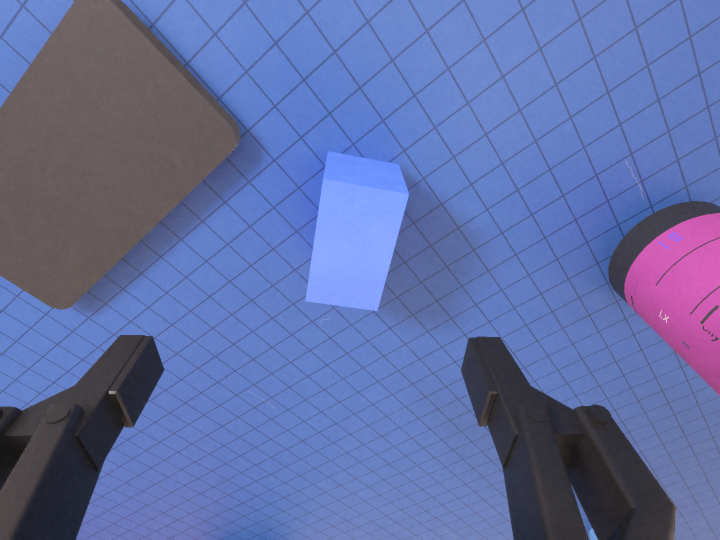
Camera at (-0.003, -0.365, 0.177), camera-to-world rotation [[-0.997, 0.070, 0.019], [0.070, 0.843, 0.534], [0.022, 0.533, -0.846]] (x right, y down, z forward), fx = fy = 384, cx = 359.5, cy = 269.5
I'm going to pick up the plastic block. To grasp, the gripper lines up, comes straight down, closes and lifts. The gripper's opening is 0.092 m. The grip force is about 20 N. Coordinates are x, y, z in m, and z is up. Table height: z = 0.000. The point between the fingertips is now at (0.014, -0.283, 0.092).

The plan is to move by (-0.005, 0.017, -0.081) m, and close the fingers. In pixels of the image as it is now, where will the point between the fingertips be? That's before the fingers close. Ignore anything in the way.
(341, 262)

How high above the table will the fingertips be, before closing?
0.011 m

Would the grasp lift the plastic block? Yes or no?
Yes
